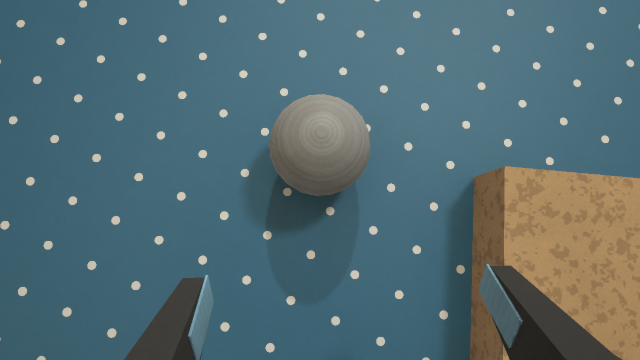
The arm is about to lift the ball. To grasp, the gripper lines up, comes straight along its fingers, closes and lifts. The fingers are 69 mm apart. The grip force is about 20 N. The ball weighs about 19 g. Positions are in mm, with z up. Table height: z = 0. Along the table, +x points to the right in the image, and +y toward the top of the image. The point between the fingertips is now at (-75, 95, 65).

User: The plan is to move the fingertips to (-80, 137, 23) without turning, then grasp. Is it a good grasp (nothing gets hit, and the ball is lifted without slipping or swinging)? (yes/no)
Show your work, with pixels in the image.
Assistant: Open fingertips: (231, 158) and (411, 153)
Their height above the table: 23 mm
Way in: clear.
The fingers overlap it by 14 mm from their tips.
Width at the pads: 37 mm
Once gripped, the pads press on it about 15° from head-on.
Weight: about 19 g
Center of mass: (319, 145)
The pads can hold that.
Answer: yes
